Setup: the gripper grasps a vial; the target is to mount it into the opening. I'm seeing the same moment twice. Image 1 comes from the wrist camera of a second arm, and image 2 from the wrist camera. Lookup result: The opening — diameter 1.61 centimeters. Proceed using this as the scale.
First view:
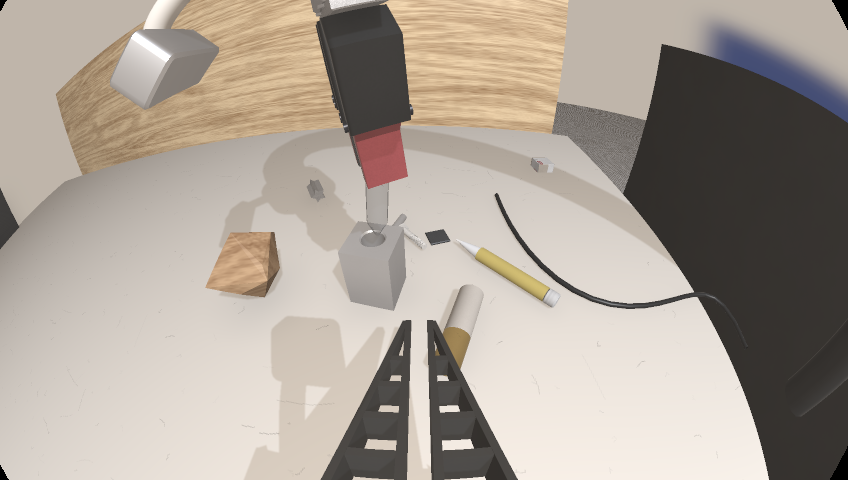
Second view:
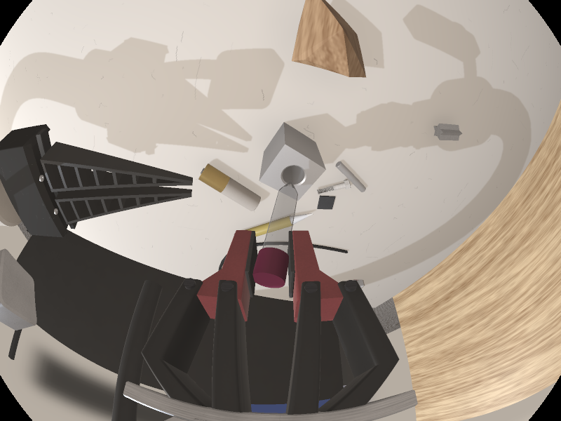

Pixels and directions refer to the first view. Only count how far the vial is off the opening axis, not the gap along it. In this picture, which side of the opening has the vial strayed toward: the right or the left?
It has strayed toward the right.
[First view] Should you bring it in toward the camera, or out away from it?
Out away from it
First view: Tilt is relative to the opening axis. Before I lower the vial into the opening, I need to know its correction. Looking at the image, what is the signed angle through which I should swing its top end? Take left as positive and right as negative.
4.1°
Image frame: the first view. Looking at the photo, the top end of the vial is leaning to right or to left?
right
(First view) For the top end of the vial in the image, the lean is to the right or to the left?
right
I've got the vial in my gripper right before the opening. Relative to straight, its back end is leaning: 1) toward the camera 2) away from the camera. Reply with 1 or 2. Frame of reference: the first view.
1
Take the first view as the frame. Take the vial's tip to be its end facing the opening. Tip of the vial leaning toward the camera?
No
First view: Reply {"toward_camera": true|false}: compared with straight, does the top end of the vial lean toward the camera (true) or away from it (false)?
{"toward_camera": true}
